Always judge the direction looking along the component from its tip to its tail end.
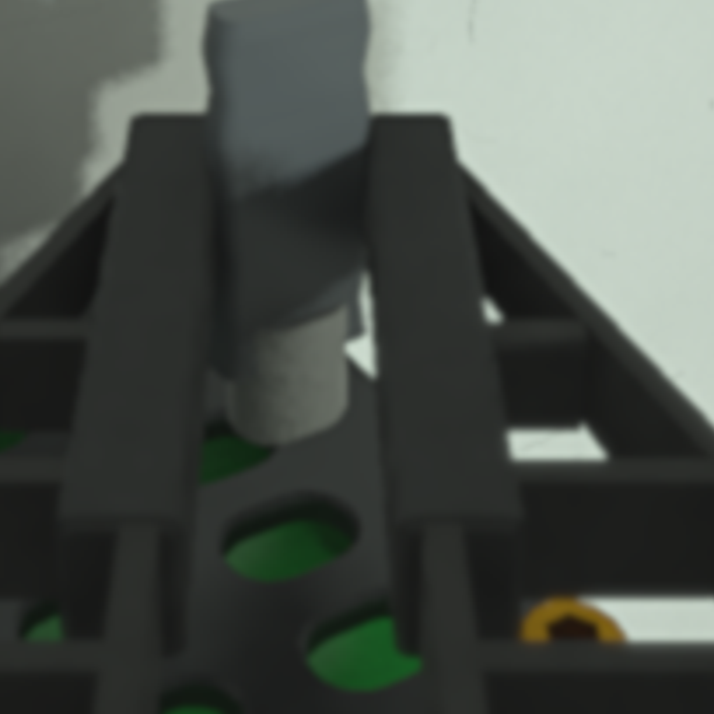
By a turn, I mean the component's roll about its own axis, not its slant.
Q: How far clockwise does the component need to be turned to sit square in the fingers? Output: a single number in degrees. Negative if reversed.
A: -31
